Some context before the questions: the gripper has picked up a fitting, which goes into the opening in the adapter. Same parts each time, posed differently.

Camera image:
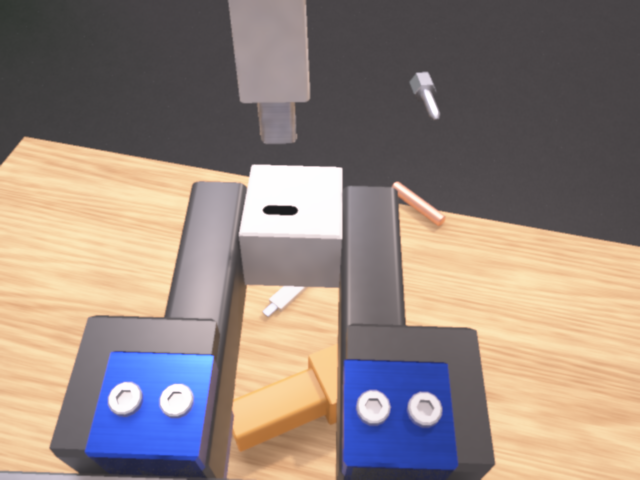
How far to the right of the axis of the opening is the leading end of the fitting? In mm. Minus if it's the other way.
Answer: 0

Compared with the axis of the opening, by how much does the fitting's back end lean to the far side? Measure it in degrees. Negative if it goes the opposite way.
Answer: 0

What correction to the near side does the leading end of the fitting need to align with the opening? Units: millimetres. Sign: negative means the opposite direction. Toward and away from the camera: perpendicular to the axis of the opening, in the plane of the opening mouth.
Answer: +2

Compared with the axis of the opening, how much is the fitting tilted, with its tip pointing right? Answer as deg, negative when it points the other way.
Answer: +2
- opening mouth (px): (280, 210)
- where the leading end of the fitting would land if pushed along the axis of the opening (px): (281, 203)

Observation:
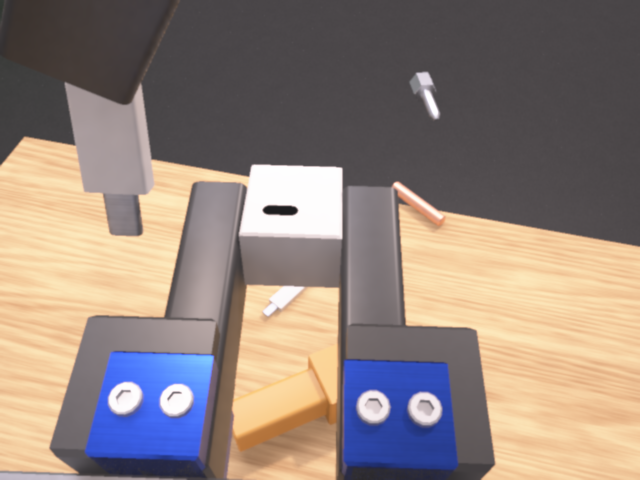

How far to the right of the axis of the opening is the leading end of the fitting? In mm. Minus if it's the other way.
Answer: -31

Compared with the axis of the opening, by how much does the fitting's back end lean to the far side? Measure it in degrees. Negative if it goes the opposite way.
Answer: +15

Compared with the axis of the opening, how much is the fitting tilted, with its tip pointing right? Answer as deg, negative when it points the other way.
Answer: -5
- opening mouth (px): (280, 210)
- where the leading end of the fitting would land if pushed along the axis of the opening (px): (127, 235)

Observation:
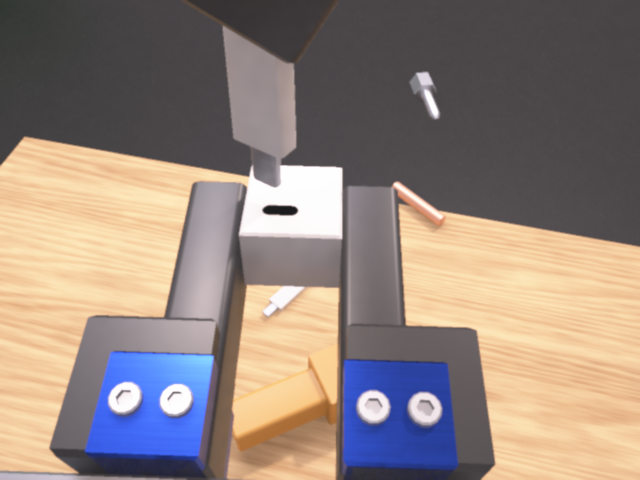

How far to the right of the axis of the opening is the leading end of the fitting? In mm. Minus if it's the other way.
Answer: -2

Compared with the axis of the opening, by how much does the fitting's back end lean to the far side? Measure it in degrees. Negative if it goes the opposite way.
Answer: 0

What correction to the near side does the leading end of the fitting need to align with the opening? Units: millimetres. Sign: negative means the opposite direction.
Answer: +5

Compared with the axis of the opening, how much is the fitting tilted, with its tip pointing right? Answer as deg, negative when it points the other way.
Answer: 0
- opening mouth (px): (280, 210)
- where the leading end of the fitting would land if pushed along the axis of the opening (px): (268, 196)

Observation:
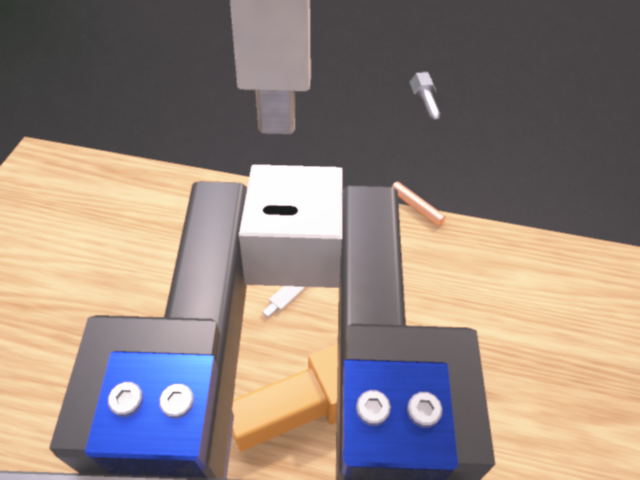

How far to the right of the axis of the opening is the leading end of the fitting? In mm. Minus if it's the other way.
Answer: 0

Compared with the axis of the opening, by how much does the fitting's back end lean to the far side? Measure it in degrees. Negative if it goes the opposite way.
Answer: 0

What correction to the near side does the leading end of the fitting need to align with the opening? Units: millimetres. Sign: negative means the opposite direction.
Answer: 0

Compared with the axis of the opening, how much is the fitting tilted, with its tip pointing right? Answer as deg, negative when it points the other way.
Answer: 0
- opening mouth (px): (280, 210)
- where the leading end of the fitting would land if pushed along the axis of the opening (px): (280, 210)

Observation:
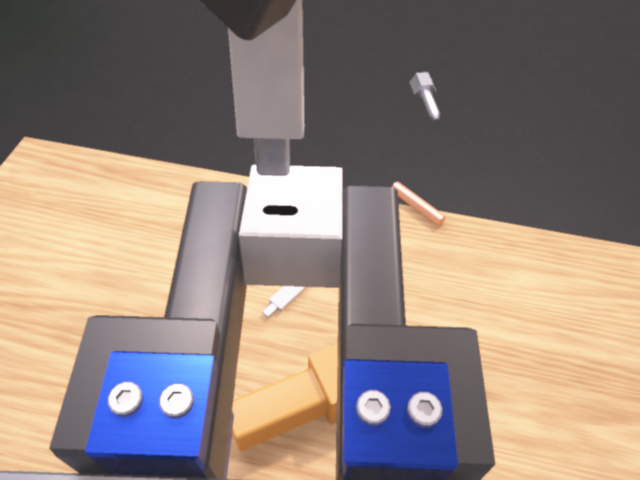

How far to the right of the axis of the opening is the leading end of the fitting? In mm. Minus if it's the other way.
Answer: -1

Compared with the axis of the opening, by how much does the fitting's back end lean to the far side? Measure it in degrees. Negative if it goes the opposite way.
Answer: +2

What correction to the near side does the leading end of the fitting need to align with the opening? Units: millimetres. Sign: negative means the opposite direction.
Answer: +1

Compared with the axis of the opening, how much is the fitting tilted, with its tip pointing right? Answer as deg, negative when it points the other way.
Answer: 0
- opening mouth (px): (280, 210)
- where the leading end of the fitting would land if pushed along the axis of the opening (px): (275, 207)

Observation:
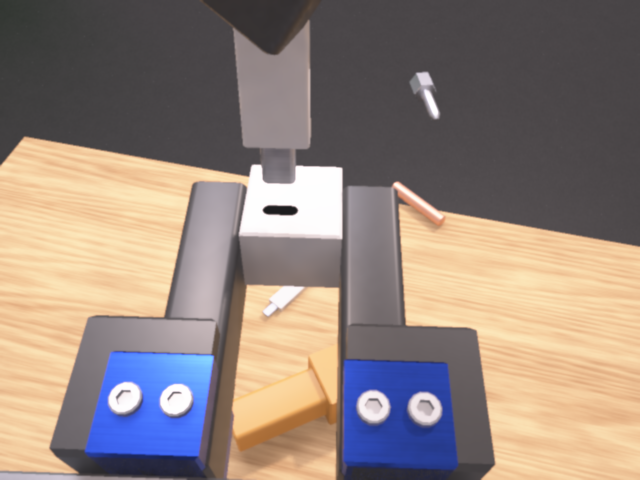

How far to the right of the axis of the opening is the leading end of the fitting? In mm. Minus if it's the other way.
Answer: 0

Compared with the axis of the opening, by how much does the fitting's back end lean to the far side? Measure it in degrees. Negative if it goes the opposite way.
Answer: 0

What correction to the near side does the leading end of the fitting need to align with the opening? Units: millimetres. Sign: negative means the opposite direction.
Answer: 0

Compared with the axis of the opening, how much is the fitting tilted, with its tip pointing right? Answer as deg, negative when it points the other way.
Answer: 0
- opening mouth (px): (280, 210)
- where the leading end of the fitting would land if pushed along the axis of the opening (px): (280, 211)

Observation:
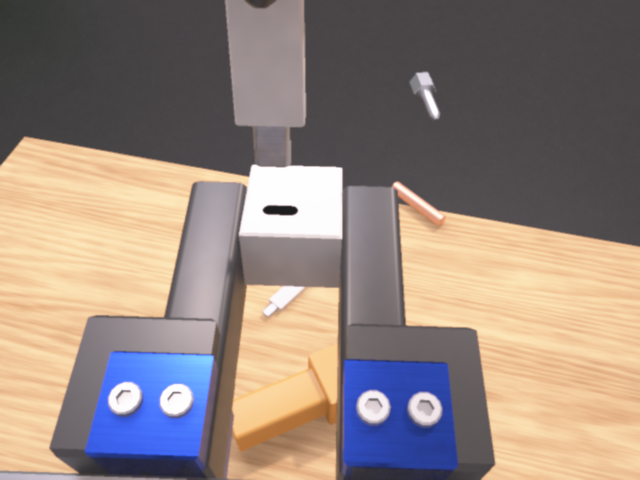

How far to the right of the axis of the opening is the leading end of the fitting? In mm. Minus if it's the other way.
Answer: -1

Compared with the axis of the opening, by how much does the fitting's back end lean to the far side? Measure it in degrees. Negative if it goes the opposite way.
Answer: +3

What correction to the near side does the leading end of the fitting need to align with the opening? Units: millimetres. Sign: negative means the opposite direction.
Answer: -2

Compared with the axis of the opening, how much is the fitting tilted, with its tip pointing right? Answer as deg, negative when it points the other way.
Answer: 0
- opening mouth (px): (280, 210)
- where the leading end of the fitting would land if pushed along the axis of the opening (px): (275, 216)
